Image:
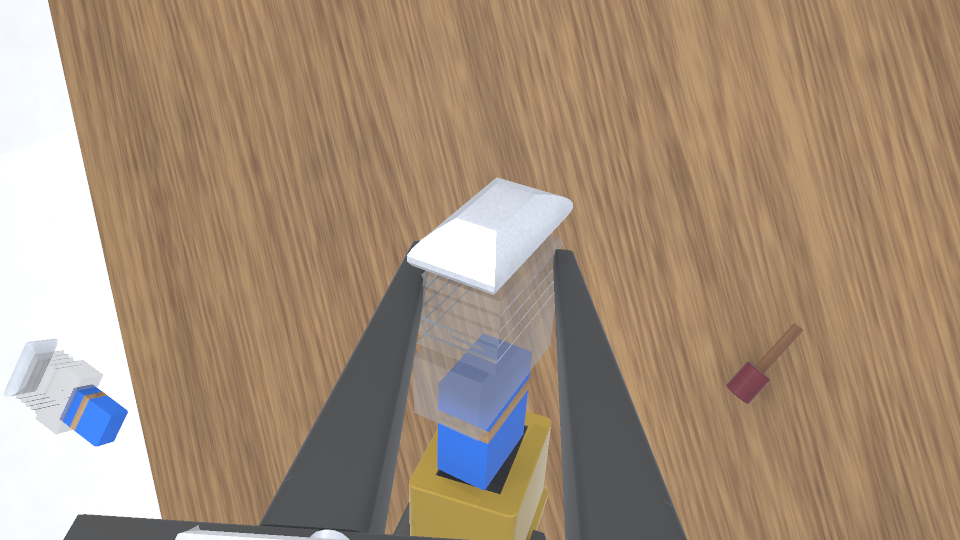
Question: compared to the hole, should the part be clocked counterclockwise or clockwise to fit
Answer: counterclockwise

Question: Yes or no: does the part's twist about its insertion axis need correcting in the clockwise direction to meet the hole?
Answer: No

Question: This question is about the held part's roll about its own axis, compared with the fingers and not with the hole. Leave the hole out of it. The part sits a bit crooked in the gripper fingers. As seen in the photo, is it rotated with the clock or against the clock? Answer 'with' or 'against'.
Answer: with

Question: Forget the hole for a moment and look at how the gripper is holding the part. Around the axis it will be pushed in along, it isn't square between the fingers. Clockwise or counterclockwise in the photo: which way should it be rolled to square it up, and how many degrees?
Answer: counterclockwise, 26 degrees

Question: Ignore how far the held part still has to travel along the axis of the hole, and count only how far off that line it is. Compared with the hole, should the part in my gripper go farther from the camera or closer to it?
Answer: It should go farther from the camera.
